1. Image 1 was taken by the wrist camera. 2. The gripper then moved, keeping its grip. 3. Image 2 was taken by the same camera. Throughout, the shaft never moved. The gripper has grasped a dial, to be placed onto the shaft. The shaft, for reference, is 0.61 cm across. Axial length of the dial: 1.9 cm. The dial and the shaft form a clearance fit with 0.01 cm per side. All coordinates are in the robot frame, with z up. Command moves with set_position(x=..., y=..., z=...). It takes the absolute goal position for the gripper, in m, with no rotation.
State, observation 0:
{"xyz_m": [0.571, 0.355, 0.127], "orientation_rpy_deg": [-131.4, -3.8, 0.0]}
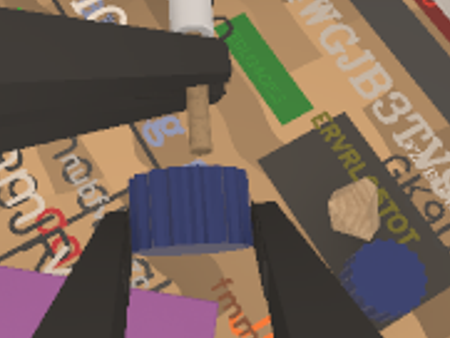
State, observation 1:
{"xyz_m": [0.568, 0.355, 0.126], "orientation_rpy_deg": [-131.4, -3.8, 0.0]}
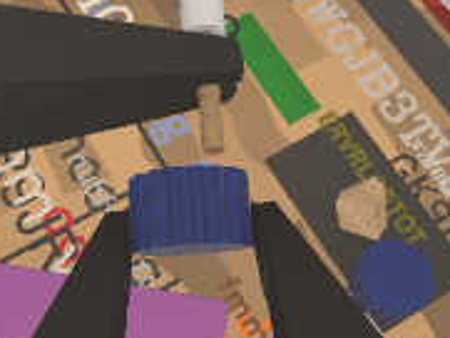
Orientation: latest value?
[-131.4, -3.8, 0.0]
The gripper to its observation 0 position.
set_position(x=0.571, y=0.355, z=0.127)
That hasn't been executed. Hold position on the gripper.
set_position(x=0.568, y=0.355, z=0.126)
